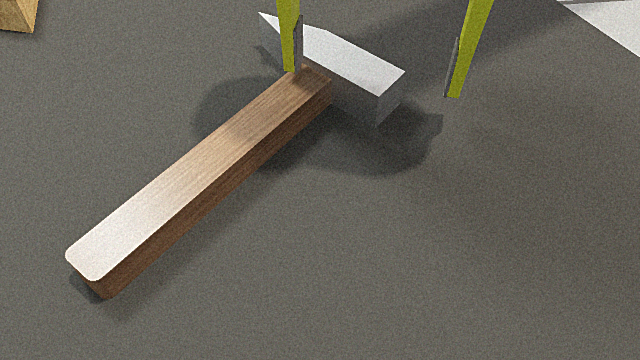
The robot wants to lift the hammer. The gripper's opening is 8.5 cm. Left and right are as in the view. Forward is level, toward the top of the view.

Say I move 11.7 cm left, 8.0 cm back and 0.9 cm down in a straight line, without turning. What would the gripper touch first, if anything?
Nothing
